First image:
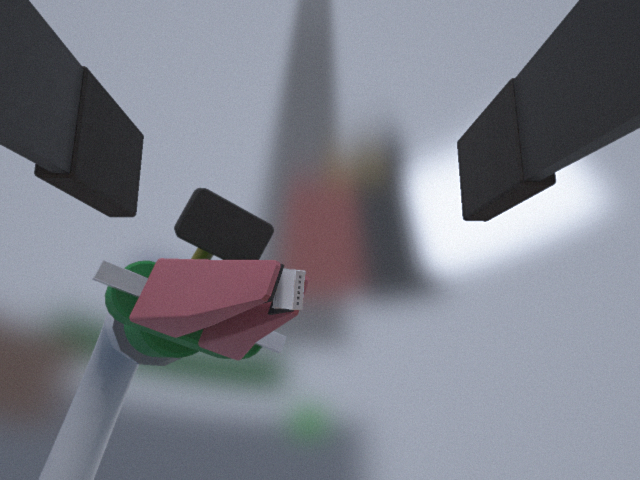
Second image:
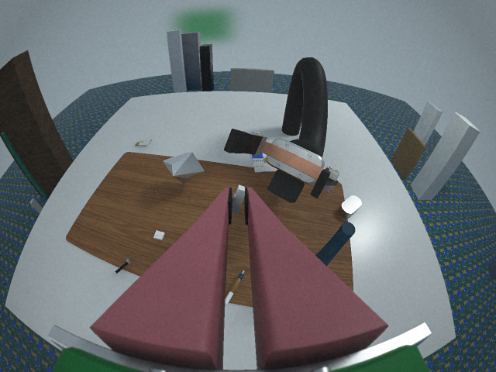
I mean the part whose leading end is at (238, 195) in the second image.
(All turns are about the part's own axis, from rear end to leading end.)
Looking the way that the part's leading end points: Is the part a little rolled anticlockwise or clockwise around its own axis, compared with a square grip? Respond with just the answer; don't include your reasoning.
clockwise
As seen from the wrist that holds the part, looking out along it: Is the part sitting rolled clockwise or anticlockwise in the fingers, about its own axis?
clockwise
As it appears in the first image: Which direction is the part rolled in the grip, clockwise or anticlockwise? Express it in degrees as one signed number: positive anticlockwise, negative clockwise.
+19.1
